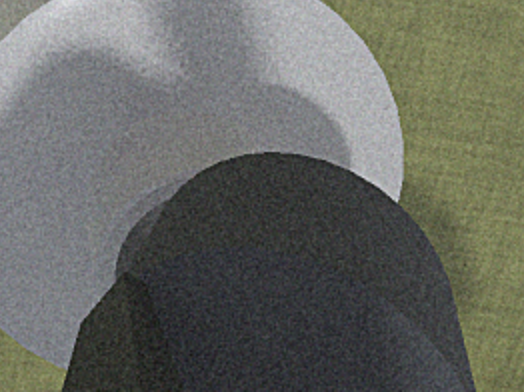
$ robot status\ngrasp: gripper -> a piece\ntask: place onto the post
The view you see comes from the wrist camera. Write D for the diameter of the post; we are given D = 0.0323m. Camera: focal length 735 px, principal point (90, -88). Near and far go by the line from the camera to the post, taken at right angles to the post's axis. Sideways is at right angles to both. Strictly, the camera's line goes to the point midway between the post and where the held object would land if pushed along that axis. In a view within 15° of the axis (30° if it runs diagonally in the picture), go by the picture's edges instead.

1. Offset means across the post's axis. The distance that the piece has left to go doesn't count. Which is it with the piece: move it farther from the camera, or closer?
Move it farther from the camera, 6.4 mm.

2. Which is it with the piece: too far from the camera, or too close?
Too close to the camera, 6.4 mm.

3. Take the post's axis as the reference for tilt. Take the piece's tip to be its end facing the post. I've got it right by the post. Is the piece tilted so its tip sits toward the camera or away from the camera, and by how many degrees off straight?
Tip away from the camera, 18°

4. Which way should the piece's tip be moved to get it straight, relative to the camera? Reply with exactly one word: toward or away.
toward

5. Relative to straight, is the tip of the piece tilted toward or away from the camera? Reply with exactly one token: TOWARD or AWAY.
AWAY

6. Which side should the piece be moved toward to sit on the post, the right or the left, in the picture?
left

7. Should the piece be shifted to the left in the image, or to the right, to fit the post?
It should be shifted to the left.

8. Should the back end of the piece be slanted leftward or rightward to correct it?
It should be slanted rightward.

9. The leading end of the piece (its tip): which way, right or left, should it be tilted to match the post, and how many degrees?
Left, 19°
